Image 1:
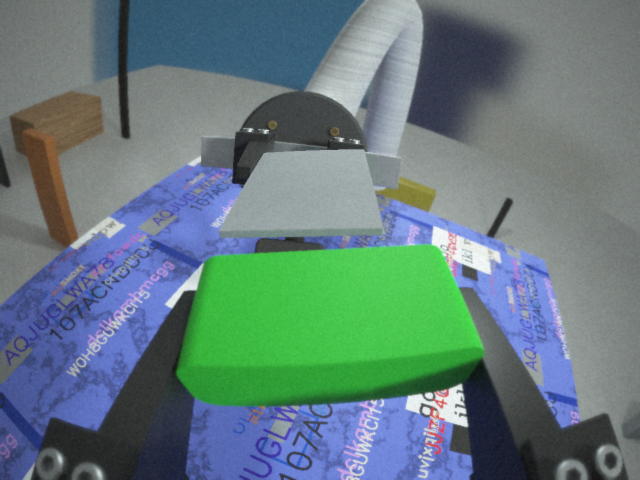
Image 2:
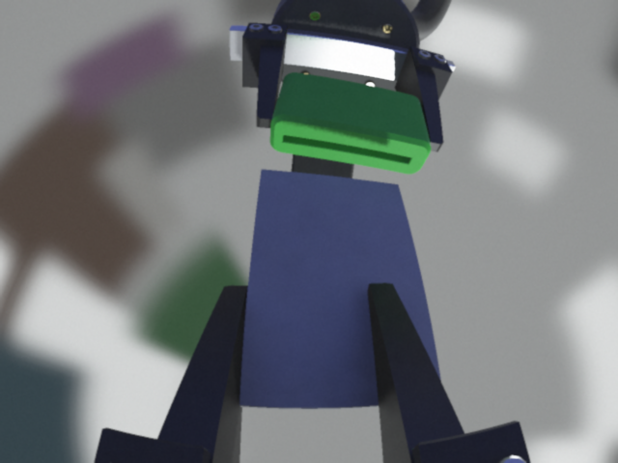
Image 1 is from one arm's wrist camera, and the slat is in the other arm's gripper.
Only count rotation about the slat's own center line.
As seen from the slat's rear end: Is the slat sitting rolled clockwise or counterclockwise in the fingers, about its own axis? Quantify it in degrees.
Clockwise, 9 degrees
